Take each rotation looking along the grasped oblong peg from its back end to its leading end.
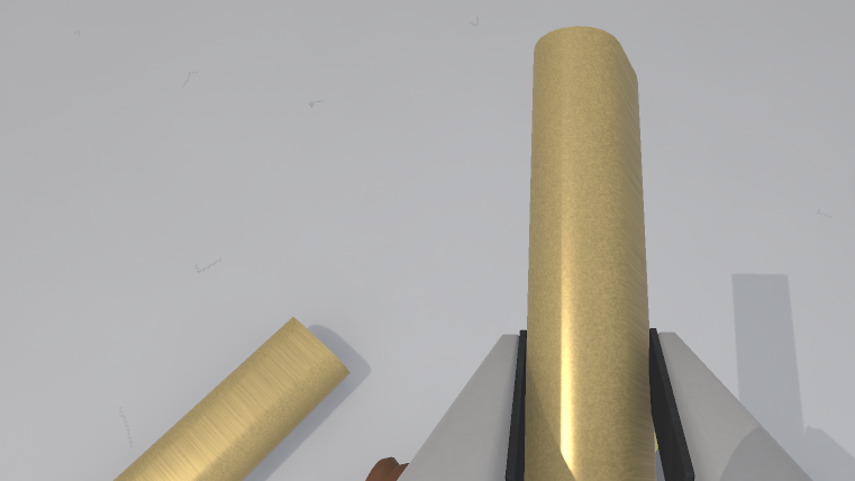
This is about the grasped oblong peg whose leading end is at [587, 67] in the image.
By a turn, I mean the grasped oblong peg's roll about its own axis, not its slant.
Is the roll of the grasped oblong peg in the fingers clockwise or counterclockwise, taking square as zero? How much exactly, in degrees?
Counterclockwise, 20.1°

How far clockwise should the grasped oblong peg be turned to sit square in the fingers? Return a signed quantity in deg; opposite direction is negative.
+20.1
